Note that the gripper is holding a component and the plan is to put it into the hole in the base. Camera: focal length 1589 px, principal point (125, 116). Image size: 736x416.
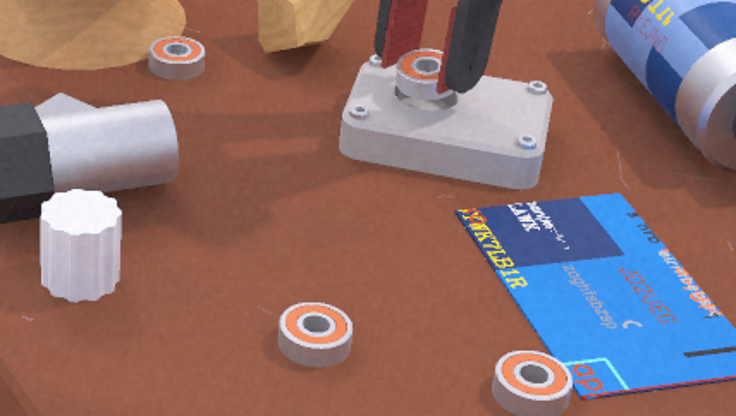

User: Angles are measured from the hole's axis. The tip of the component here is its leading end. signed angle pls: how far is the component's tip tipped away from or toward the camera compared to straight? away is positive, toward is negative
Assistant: +5°
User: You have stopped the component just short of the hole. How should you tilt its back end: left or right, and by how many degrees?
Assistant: Right, 4°
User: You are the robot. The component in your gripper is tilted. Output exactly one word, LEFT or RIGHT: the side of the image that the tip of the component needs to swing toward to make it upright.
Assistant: LEFT
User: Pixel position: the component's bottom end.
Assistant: (426, 82)
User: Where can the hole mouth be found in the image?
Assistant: (426, 94)
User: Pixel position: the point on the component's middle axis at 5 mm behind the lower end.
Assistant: (427, 69)
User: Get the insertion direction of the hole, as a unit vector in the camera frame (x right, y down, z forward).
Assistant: [-0.02, 0.85, 0.52]
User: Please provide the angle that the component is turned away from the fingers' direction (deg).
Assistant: 10
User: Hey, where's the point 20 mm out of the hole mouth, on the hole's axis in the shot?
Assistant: (434, 39)
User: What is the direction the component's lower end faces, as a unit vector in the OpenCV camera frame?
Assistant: [0.07, 0.81, 0.58]
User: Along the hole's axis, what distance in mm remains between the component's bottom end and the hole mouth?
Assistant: 5.4 mm
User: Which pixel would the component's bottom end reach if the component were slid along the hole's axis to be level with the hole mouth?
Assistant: (424, 97)
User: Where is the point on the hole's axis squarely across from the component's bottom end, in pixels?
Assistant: (428, 79)
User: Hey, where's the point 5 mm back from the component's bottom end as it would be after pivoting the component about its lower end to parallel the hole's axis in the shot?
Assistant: (428, 69)
